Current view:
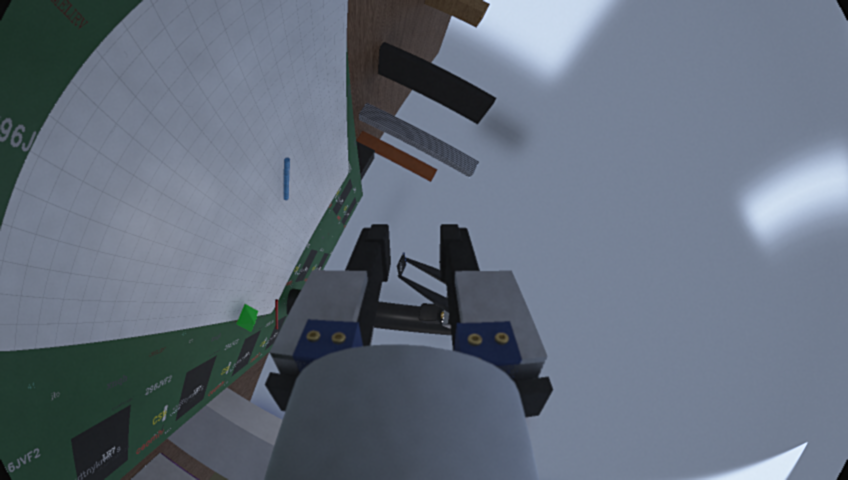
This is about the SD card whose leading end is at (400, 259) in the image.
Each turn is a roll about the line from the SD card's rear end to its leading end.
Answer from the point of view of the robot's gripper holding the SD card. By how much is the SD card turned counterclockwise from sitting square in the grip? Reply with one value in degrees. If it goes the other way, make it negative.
10

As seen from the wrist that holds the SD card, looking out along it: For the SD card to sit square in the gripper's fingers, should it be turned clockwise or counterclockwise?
clockwise

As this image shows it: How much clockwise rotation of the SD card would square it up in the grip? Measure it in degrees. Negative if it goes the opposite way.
-10
